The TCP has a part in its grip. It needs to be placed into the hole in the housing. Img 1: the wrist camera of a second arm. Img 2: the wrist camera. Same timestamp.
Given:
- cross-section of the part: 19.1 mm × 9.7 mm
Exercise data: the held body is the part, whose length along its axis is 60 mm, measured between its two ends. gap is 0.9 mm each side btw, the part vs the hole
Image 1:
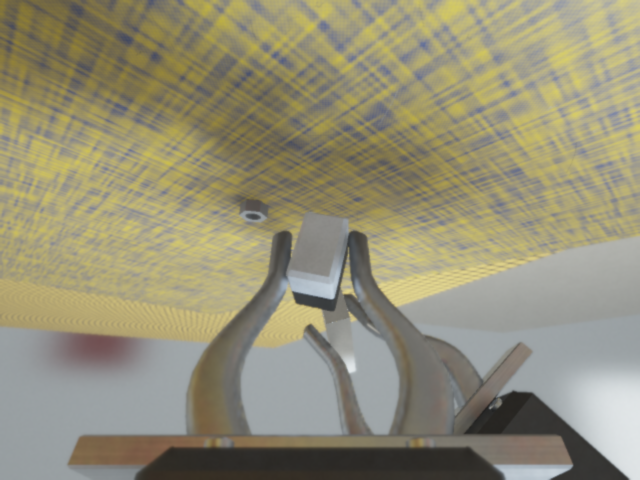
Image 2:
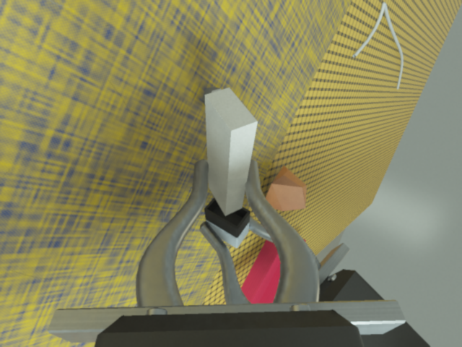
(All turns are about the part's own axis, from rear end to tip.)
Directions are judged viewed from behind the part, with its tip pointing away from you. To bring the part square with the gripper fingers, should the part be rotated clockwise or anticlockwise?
Clockwise
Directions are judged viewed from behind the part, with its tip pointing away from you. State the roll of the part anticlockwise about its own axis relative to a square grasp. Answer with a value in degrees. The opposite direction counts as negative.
27.2
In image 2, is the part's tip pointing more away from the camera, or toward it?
Away
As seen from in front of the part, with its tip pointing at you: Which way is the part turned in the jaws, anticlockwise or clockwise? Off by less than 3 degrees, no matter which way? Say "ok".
Clockwise
